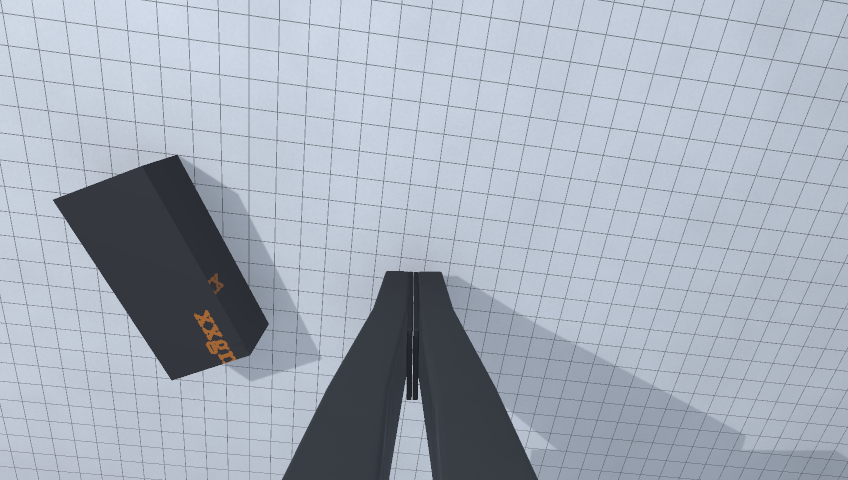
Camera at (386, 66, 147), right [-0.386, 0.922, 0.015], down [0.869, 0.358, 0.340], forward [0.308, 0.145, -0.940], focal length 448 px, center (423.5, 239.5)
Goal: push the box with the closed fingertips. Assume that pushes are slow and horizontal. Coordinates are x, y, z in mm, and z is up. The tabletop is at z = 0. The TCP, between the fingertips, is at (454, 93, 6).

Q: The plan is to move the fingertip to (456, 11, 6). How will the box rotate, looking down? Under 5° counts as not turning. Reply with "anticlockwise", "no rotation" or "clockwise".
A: anticlockwise
